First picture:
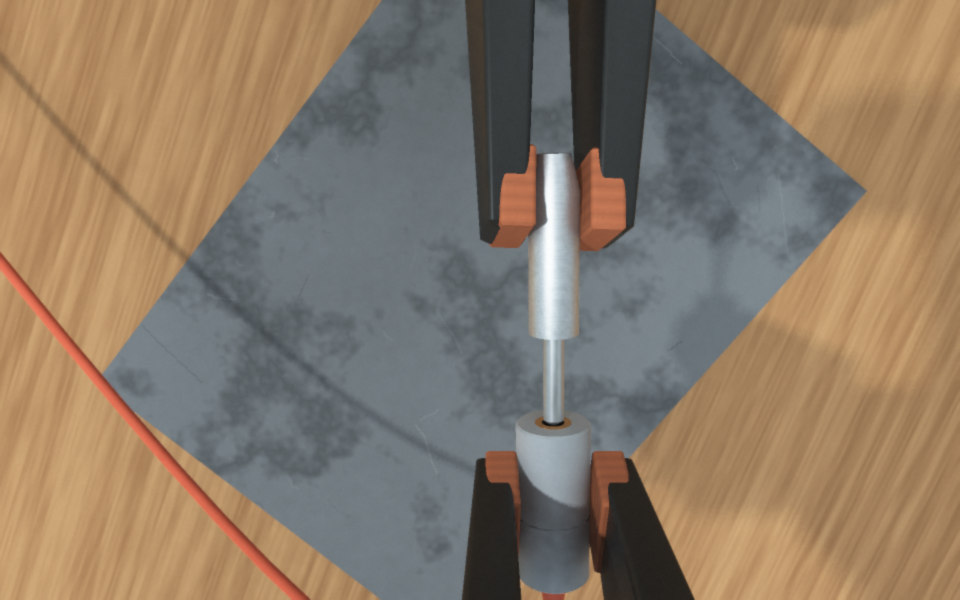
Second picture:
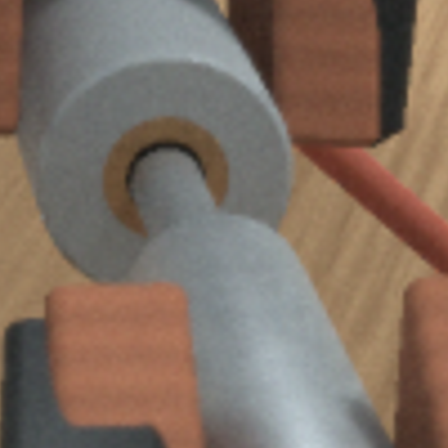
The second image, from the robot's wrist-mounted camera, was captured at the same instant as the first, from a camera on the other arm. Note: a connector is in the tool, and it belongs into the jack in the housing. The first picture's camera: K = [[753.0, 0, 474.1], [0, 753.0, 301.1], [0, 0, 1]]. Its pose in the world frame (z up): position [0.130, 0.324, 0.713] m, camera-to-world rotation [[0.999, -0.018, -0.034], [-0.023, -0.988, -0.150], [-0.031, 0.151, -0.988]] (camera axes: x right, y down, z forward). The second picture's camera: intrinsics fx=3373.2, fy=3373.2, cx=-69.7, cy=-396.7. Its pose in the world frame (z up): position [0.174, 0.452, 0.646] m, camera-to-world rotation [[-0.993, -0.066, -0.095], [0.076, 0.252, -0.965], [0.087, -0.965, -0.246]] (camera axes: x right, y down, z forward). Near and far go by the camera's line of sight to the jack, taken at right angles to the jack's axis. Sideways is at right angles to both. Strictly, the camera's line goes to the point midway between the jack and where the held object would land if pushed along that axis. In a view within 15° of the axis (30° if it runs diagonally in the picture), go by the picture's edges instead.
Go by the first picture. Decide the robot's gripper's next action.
It's lined up and straight, so push it straight in.
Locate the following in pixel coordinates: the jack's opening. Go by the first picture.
(553, 422)
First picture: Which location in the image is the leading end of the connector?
(553, 421)
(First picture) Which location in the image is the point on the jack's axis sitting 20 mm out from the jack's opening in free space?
(552, 323)
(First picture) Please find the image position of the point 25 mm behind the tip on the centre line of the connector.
(553, 297)
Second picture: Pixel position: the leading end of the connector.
(164, 179)
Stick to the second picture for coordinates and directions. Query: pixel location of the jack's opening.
(165, 178)
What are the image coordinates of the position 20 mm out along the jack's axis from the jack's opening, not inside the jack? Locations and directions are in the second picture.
(225, 315)
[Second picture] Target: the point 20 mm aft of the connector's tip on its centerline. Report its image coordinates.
(222, 317)
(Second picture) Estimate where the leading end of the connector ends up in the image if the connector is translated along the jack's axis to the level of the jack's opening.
(164, 178)
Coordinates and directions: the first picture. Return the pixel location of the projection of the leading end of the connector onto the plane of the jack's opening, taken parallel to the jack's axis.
(553, 422)
